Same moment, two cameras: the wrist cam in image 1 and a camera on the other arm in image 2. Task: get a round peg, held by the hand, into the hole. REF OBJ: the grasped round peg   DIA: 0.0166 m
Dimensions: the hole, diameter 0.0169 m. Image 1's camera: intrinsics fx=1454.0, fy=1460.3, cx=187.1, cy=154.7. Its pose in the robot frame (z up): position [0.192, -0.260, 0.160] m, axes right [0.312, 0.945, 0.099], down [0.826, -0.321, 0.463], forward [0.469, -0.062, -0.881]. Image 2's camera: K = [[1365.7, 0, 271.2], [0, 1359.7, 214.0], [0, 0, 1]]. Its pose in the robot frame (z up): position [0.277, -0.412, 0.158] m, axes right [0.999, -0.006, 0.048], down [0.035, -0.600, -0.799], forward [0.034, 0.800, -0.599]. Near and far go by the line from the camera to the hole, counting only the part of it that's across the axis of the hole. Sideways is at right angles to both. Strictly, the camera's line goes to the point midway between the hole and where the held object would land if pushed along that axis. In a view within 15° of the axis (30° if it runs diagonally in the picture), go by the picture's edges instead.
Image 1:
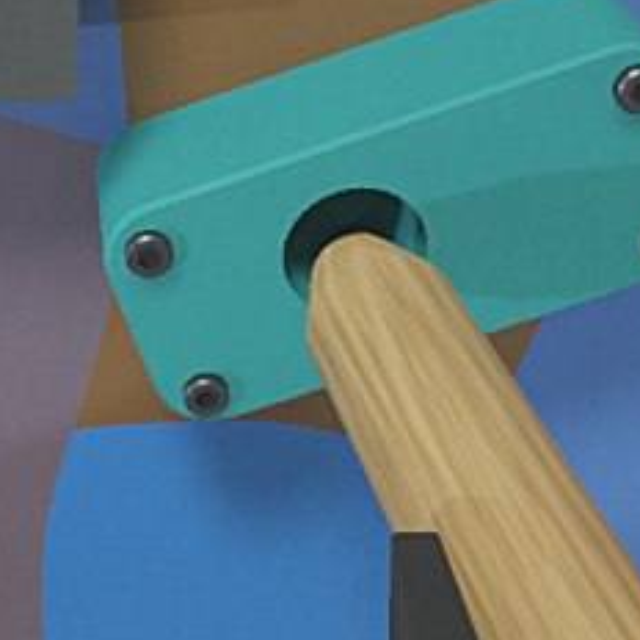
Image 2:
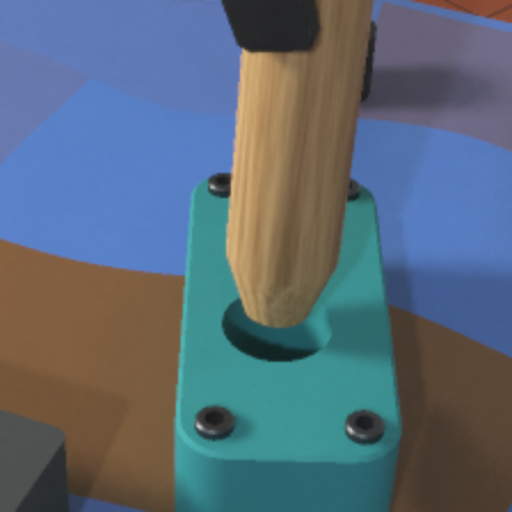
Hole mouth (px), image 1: (355, 252)
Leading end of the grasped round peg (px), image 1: (354, 271)
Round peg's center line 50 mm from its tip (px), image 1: (535, 597)
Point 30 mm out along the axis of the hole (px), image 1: (418, 416)
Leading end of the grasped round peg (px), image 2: (276, 308)
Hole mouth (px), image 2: (277, 324)
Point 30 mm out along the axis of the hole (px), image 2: (288, 162)
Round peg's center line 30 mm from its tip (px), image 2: (295, 132)
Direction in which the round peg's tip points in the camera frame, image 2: [-0.08, 0.85, 0.52]
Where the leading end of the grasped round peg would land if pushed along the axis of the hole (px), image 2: (275, 328)
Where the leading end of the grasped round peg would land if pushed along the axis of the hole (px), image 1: (346, 253)

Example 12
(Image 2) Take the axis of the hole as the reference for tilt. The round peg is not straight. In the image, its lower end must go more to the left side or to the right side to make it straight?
right

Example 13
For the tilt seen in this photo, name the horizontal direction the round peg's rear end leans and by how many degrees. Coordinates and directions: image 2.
Right, 2°

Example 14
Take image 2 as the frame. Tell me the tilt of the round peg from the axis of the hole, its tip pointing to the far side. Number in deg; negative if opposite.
-5

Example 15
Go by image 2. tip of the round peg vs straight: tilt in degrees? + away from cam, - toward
-5°

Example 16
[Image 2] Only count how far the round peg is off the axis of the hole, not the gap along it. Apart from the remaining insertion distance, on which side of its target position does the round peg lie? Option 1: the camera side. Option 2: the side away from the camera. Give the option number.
1

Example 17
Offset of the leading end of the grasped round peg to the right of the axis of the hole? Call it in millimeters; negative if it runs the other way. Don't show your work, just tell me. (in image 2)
0
